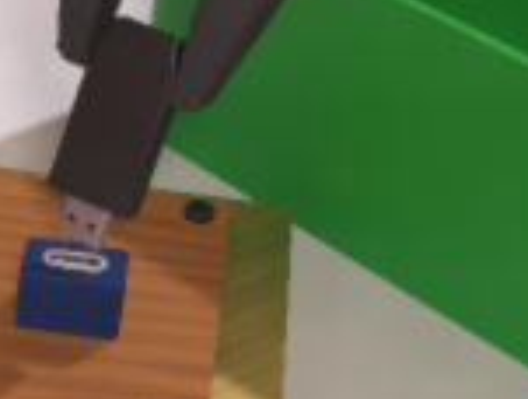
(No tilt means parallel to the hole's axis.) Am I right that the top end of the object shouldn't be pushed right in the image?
Yes

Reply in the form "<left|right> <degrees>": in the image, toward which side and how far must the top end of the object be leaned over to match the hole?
left 13

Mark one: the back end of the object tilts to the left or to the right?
right

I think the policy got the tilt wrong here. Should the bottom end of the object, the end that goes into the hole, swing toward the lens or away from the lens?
away

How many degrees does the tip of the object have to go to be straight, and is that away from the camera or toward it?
17°, away from the camera

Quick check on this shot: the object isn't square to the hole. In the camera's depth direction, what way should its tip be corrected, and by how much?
Away from the camera, 17°
